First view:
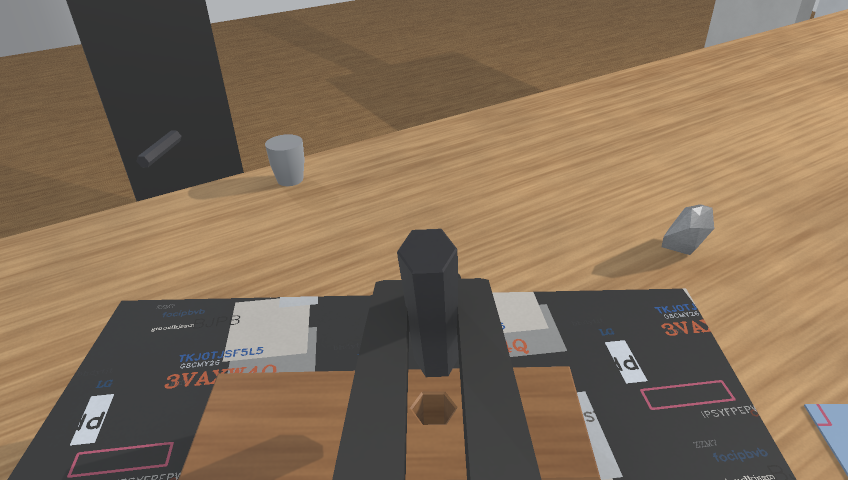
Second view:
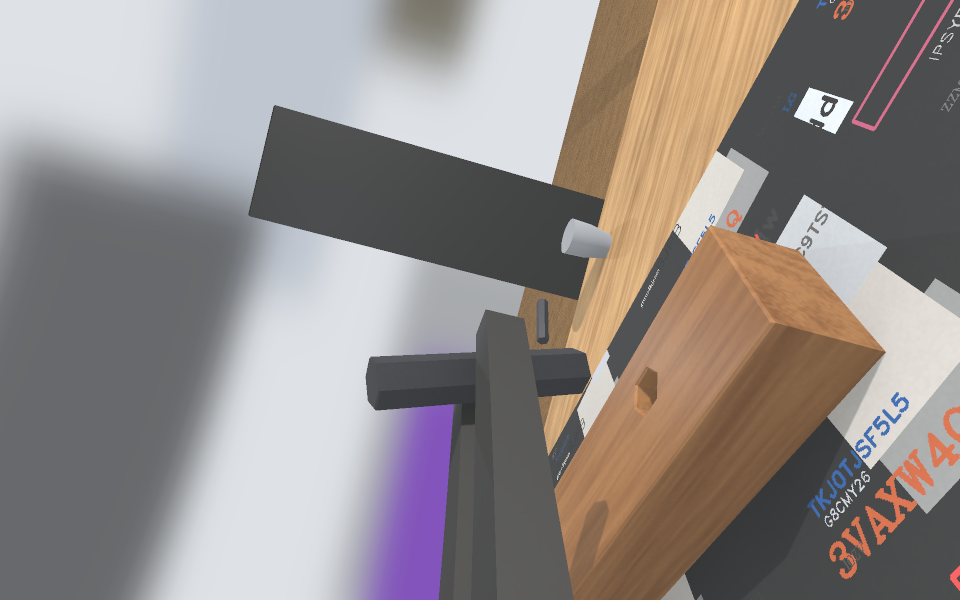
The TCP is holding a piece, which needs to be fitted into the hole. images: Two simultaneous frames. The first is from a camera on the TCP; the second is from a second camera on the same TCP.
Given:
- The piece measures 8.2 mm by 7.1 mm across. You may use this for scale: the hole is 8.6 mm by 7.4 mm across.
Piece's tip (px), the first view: (436, 359)
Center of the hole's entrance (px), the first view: (433, 407)
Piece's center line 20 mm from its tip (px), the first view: (432, 308)
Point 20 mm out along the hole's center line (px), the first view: (432, 333)
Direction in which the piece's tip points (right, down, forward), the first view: [0.05, 0.57, 0.82]
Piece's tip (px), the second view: (578, 370)
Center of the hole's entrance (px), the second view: (645, 391)
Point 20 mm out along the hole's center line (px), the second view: (539, 366)
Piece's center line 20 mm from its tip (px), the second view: (473, 376)
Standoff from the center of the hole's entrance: 13.1 mm
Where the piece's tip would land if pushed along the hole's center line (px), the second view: (646, 386)
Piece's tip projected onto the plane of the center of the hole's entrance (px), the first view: (437, 405)

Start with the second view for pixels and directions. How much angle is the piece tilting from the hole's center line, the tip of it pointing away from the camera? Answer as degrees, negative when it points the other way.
15

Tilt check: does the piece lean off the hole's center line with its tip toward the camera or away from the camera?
Away

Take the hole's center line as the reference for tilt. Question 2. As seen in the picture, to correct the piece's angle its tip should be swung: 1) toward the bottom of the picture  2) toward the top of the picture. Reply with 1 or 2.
1

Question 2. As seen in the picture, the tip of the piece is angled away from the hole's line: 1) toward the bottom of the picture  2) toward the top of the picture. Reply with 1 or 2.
2

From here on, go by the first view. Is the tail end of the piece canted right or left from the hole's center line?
Left

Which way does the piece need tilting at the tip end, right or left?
Left

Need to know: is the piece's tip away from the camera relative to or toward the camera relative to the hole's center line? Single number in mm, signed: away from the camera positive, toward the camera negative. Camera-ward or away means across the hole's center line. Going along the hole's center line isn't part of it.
0.5
